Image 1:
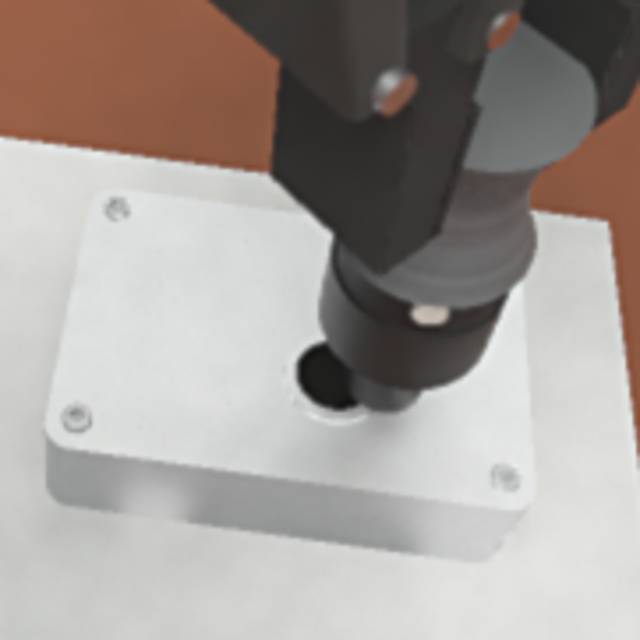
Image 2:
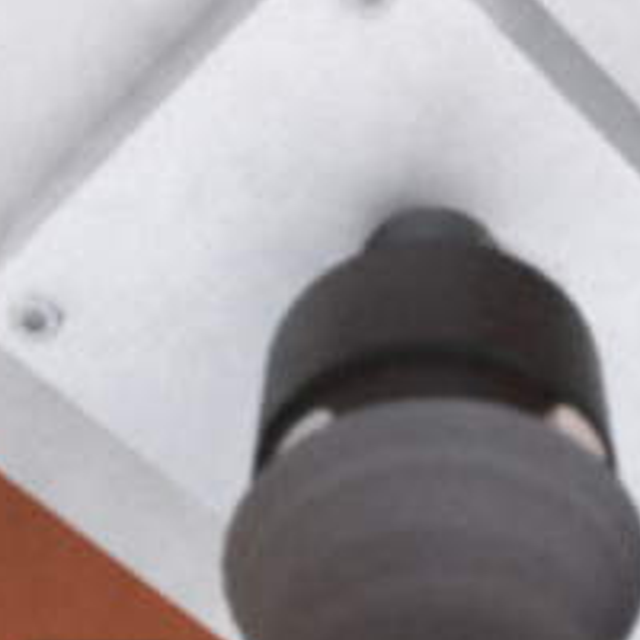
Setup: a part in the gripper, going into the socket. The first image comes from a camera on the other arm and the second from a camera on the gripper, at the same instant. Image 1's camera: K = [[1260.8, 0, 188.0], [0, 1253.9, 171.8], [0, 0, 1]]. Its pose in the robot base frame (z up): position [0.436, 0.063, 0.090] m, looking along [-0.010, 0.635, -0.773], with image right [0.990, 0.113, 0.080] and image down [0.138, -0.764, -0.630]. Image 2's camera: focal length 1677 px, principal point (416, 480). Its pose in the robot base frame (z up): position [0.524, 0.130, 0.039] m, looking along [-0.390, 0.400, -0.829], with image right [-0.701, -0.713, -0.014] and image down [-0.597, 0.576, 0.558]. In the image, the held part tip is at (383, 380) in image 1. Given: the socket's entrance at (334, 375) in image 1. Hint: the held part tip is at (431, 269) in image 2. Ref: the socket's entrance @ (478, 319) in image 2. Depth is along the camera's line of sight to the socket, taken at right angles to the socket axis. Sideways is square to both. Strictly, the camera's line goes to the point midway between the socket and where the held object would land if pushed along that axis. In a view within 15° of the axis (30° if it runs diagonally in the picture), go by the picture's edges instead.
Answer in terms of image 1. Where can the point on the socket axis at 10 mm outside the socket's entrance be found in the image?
(344, 346)
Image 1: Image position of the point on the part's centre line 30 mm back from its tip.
(414, 283)
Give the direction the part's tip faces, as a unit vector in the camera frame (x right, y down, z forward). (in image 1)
[-0.05, 0.65, 0.76]
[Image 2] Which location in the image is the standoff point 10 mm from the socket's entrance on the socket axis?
(479, 370)
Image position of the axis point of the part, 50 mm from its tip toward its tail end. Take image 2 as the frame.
(436, 616)
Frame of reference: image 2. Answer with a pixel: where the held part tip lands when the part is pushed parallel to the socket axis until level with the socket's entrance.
(431, 255)
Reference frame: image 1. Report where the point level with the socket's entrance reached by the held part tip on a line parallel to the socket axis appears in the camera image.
(379, 389)
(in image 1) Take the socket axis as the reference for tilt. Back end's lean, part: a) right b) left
b
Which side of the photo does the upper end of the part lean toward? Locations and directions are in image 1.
The left.
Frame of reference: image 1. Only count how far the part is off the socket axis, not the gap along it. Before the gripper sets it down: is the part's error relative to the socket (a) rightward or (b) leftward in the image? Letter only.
a
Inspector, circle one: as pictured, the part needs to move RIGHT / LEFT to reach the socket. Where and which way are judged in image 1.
Left
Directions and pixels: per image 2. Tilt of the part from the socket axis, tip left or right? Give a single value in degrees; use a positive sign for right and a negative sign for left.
-1
